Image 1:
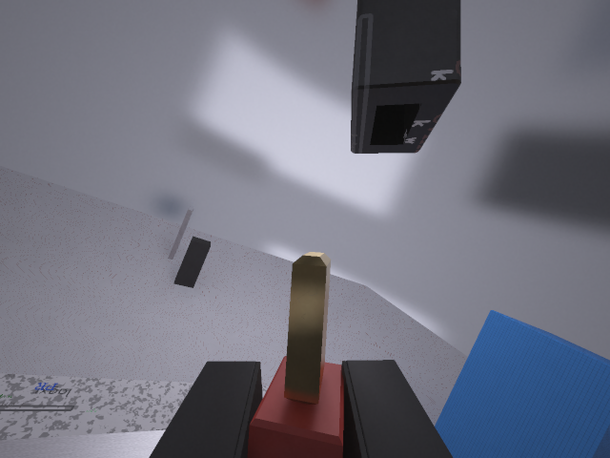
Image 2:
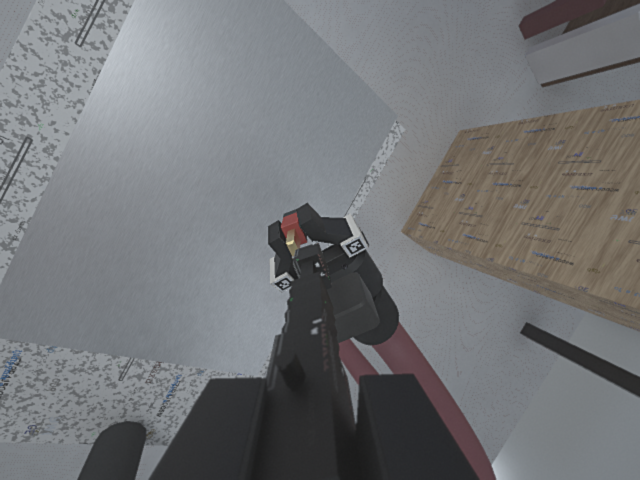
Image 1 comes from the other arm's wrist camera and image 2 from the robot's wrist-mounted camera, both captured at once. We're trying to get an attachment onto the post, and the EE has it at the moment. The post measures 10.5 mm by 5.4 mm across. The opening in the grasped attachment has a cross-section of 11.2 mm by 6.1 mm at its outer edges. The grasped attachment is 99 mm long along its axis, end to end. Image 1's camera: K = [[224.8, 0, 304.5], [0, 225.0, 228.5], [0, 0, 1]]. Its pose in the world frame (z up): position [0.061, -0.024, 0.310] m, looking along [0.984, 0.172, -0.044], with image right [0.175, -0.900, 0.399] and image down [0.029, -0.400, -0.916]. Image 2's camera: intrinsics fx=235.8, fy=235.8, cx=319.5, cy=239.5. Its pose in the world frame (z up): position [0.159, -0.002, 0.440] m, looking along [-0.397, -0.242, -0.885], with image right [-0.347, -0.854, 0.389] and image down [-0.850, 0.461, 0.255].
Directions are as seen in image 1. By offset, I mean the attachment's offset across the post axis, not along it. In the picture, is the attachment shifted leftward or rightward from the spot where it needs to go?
It's shifted rightward.

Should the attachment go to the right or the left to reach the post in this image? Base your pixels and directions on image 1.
The left

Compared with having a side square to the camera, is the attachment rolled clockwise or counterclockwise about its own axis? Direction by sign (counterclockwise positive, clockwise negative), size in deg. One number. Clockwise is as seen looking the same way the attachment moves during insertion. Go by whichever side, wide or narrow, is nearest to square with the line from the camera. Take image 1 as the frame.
9

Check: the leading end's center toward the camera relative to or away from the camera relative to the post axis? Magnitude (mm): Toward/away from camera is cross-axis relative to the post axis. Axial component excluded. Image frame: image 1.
Toward, 0.6 mm

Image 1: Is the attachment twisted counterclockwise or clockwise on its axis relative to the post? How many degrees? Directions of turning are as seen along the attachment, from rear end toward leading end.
Clockwise, 1 degree

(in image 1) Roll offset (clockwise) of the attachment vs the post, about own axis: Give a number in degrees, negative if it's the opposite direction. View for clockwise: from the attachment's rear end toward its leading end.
1

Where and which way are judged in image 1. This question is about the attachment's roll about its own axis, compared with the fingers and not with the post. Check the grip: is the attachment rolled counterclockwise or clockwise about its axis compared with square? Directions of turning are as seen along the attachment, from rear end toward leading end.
Counterclockwise

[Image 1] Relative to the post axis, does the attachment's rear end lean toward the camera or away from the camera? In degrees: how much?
Away, 7 degrees

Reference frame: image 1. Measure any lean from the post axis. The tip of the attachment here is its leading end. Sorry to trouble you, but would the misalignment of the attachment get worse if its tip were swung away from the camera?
No
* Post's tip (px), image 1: [314, 253]
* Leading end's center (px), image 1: [391, 127]
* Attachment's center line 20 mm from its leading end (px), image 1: [395, 23]
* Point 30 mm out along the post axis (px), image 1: [324, 87]
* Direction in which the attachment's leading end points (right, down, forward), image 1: [-0.09, 0.99, -0.14]
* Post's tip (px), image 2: [293, 249]
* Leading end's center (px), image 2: [312, 261]
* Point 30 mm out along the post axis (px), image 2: [291, 275]
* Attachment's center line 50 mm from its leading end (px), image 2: [312, 317]
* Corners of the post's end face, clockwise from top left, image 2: [288, 244], [292, 243], [297, 253], [293, 255]
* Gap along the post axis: 22.0 mm
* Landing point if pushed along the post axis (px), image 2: [311, 244]
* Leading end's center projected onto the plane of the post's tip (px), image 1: [384, 259]

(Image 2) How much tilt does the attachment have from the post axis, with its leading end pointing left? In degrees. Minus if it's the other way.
-2

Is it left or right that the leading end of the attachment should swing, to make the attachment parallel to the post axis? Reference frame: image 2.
Left
